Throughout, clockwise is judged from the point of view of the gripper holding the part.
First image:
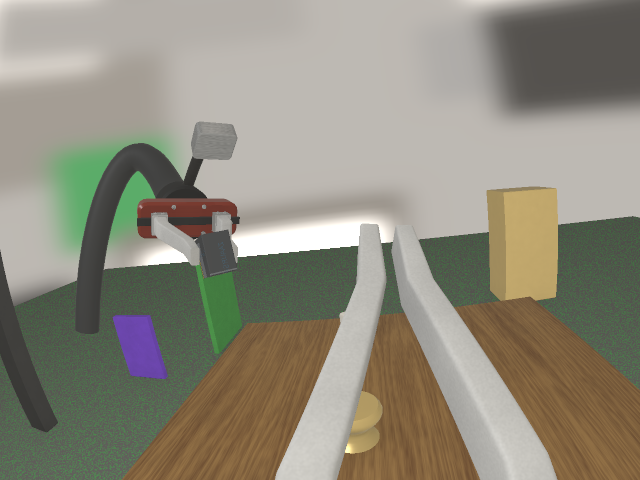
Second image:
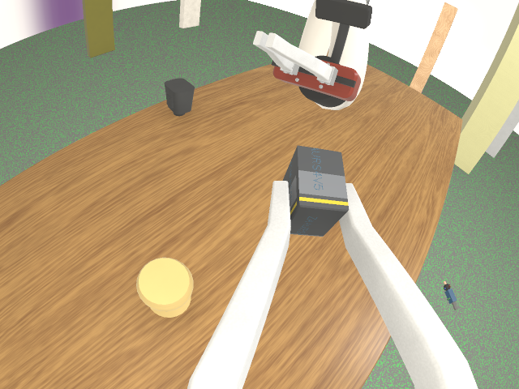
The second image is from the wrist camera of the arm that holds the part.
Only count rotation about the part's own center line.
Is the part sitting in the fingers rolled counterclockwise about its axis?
no

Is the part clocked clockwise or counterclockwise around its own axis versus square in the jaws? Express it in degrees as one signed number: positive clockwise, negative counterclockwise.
9.2
